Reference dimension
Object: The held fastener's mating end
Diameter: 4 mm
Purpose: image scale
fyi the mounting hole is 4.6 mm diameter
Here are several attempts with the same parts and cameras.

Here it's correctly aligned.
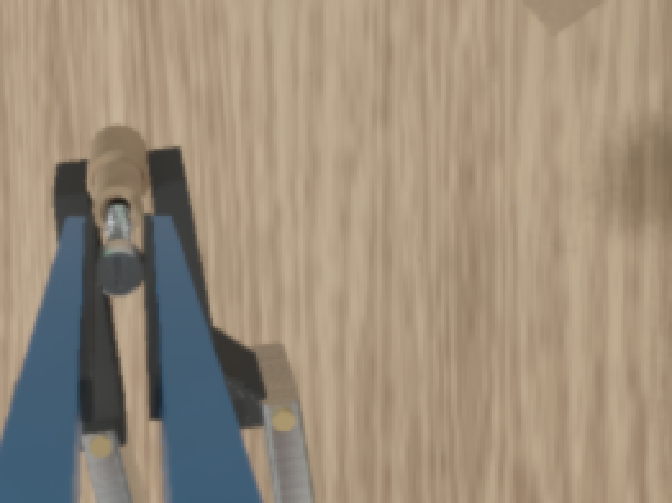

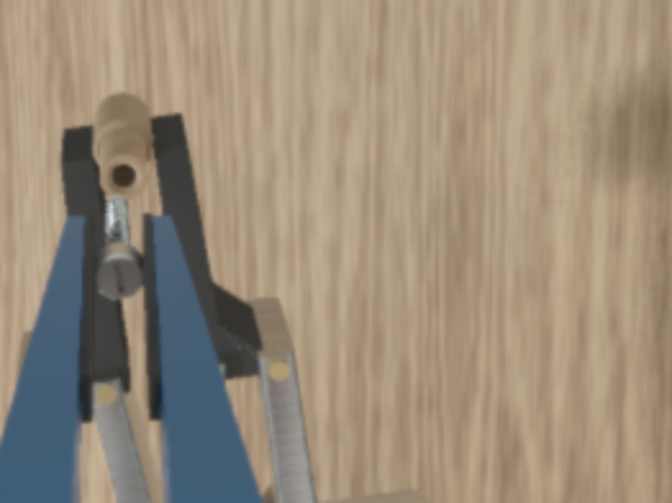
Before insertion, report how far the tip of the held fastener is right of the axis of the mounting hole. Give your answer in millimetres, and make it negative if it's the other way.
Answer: -1
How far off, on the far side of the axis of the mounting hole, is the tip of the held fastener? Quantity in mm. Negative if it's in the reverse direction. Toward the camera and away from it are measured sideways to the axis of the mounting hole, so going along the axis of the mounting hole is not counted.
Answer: 0
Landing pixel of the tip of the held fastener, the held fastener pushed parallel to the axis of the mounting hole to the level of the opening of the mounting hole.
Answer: [117, 179]

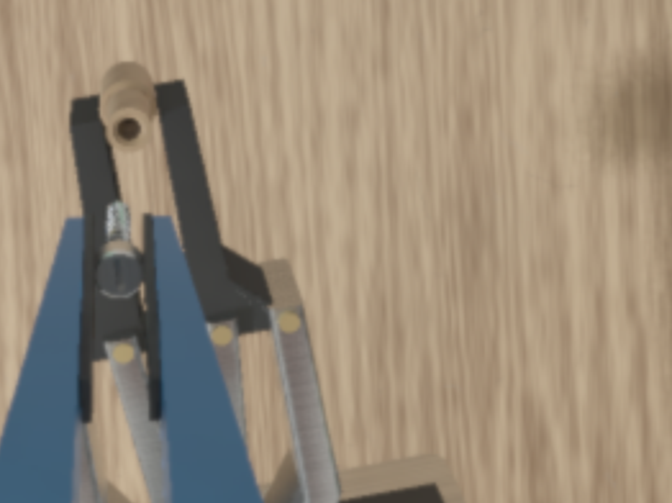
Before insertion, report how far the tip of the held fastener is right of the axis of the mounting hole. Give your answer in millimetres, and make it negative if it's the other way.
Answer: -2
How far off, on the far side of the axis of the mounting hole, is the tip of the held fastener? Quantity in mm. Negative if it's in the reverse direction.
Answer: 8
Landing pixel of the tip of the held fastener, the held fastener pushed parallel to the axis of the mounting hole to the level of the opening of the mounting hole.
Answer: [118, 168]

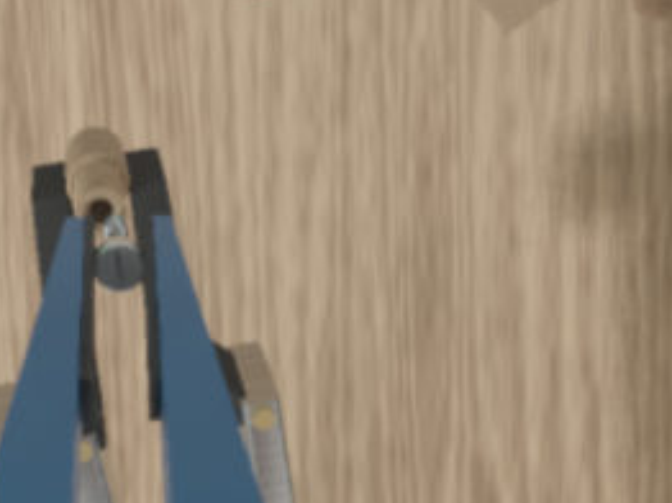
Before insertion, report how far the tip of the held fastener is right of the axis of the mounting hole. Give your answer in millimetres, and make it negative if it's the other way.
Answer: 2
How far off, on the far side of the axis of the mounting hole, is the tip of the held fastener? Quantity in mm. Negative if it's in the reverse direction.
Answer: 2
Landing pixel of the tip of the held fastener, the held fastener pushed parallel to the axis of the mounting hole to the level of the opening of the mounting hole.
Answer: [115, 222]

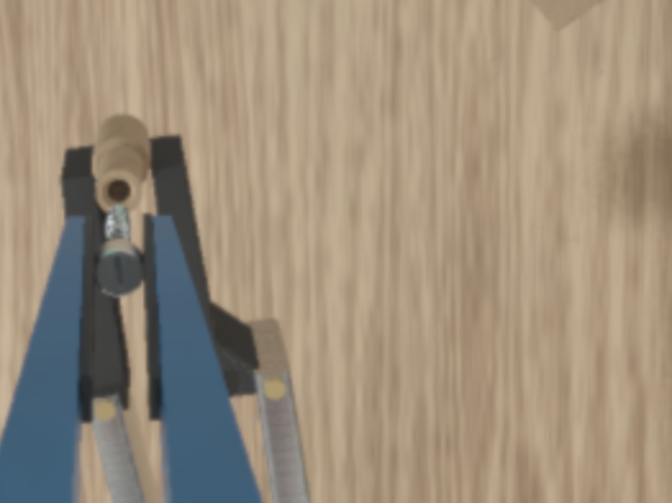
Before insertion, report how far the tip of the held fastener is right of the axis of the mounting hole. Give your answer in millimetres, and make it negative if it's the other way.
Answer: 0
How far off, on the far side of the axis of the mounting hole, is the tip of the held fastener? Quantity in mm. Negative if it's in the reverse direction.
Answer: -3
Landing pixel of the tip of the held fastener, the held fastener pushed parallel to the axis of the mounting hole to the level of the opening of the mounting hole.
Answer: [120, 179]

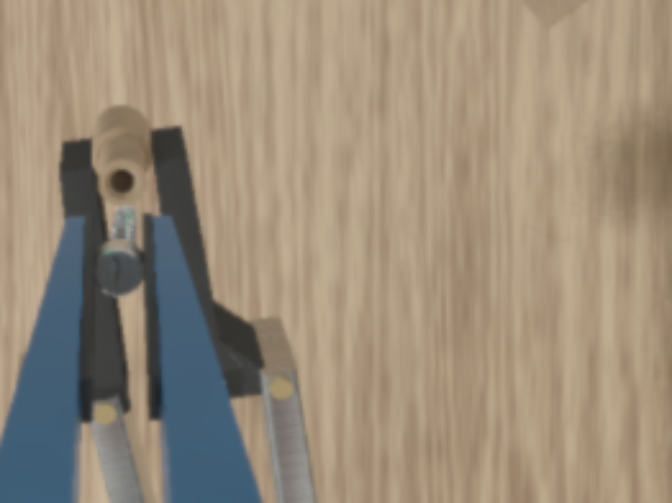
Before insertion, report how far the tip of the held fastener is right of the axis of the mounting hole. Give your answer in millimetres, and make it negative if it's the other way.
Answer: 0
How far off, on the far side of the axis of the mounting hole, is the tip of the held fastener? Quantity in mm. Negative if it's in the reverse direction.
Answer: 2
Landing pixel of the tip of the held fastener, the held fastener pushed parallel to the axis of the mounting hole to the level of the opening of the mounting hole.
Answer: [125, 194]

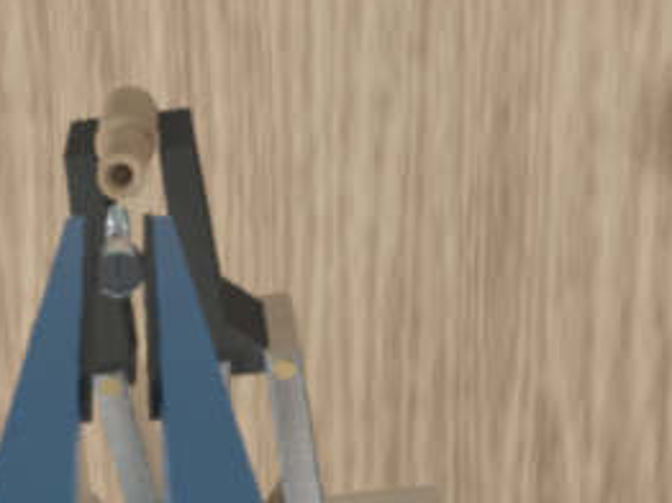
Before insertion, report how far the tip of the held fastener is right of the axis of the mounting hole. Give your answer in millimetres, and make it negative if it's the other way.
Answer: 0
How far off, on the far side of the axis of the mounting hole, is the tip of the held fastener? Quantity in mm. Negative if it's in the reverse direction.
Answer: 3
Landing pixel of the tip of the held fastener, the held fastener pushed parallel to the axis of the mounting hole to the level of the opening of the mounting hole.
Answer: [121, 190]

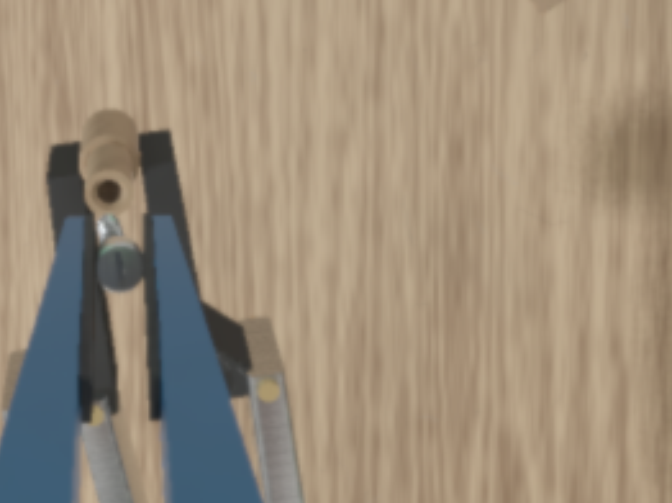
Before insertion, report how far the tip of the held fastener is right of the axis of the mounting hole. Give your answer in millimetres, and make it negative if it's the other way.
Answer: 0
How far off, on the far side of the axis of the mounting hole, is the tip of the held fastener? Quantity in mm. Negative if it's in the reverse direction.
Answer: 2
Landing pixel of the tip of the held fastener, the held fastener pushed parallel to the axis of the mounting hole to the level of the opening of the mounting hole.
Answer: [108, 202]
